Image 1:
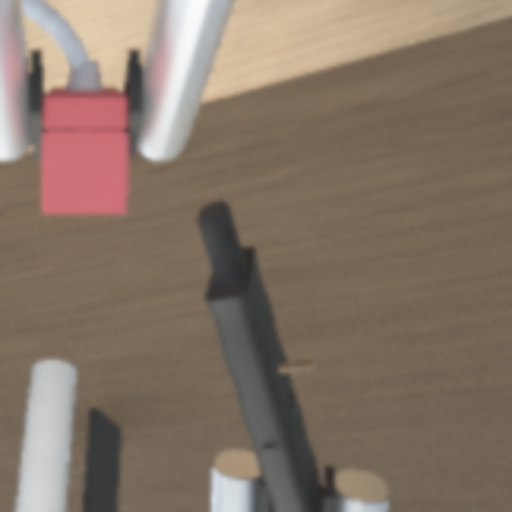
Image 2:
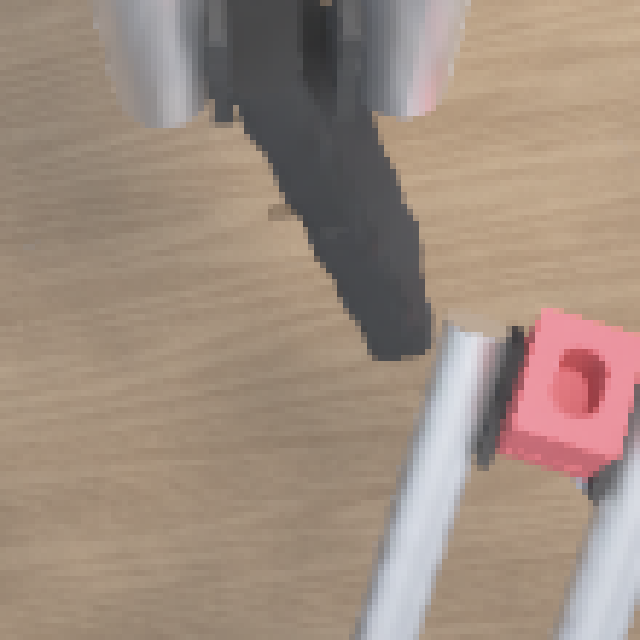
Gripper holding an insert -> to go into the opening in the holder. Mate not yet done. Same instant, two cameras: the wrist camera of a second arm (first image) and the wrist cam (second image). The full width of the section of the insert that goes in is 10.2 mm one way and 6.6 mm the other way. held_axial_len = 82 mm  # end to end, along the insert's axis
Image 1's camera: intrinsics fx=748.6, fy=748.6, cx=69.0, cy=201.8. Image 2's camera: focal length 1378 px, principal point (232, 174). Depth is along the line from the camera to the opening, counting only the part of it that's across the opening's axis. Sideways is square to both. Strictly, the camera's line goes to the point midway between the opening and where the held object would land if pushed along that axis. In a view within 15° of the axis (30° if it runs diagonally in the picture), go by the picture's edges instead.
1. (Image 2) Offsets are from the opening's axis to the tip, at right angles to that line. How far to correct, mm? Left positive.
-26 mm

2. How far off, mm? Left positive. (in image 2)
26 mm

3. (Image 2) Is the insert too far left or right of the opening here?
left

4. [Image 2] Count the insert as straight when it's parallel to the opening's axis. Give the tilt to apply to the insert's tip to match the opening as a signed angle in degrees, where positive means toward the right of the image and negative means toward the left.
-20°

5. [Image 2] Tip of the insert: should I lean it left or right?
Left.

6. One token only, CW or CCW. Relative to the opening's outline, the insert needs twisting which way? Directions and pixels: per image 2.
CW

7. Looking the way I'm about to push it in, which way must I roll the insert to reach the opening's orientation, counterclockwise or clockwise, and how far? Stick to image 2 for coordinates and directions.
Clockwise, 20°.

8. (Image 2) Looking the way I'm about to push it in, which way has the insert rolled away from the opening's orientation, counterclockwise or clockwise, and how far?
Counterclockwise, 20°.
